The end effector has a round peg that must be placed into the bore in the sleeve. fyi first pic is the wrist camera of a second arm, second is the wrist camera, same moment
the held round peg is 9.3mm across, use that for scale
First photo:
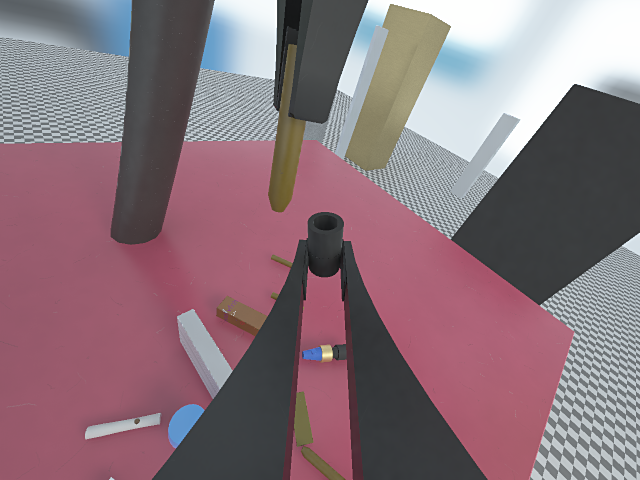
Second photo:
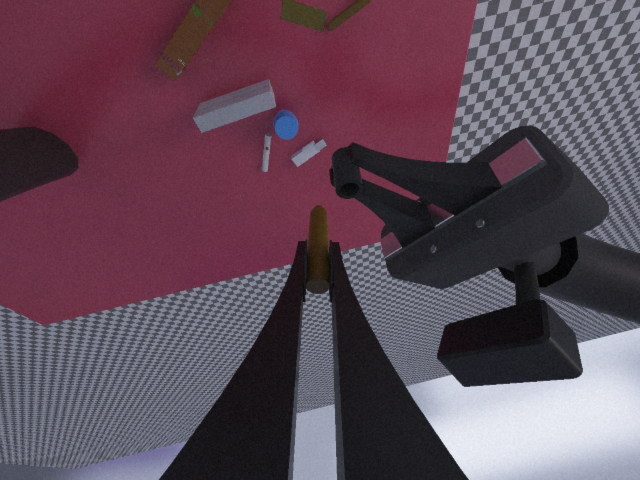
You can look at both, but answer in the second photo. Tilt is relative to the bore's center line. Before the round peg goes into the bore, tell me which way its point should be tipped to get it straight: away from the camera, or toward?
Toward

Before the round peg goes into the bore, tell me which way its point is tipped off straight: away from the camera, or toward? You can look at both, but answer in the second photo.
Away

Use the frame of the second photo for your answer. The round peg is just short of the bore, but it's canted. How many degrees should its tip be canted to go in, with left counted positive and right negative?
+2°

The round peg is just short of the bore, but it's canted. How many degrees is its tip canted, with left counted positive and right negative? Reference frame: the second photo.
-2°

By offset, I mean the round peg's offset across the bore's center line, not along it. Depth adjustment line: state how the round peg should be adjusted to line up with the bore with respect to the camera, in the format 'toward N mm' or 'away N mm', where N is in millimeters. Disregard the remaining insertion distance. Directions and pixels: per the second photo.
toward 11 mm

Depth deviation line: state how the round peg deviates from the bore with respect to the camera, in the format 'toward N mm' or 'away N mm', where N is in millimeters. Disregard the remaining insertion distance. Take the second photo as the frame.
away 11 mm
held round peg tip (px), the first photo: (277, 209)
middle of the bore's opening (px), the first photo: (325, 222)
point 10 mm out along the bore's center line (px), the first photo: (326, 200)
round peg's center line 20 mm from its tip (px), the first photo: (286, 159)
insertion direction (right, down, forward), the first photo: [-0.01, 0.75, 0.66]
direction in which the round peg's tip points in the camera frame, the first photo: [-0.23, 0.85, 0.48]
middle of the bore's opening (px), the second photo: (349, 189)
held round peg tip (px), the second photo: (318, 208)
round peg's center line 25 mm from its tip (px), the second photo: (318, 239)
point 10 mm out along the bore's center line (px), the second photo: (352, 205)
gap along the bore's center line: 1 mm
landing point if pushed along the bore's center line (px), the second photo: (318, 207)
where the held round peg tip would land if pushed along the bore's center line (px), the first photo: (278, 211)

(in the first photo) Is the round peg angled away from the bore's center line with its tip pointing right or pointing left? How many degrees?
13 degrees left

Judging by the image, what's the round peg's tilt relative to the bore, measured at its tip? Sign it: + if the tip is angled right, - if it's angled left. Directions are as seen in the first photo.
-13°
